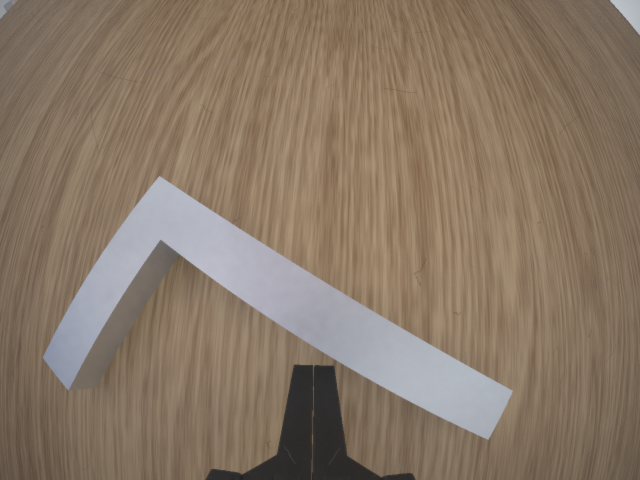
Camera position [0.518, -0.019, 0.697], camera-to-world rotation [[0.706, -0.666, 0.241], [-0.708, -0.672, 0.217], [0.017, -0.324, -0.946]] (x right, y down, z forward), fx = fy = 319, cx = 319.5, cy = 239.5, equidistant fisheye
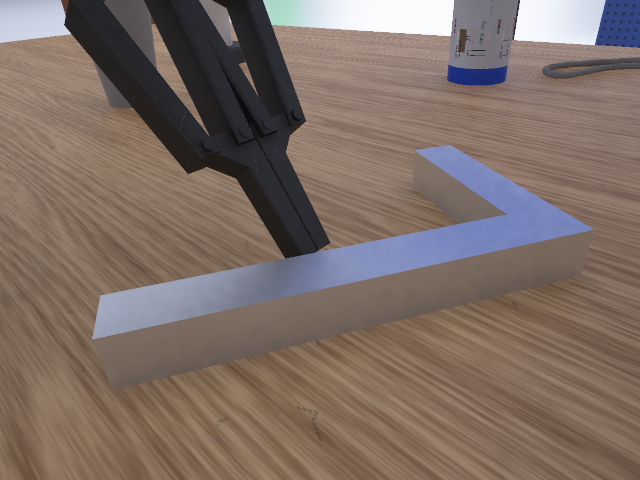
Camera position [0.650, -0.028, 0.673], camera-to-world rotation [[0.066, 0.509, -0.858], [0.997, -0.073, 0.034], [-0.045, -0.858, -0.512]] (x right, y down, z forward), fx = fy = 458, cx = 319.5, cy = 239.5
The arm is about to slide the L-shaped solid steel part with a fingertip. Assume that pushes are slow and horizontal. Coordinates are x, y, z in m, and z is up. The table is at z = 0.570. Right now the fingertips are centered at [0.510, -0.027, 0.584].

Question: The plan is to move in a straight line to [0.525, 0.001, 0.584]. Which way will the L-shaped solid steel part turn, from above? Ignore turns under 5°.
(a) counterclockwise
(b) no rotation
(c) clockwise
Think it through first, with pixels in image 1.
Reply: The push goes from [313, 376] to [290, 292].
In image 1, it goes mostly up.
The center of mass is at [237, 312].
The push's line passes right of the center of mass.
Pushing up, right of the center of mass, turns it counterclockwise.
Answer: a
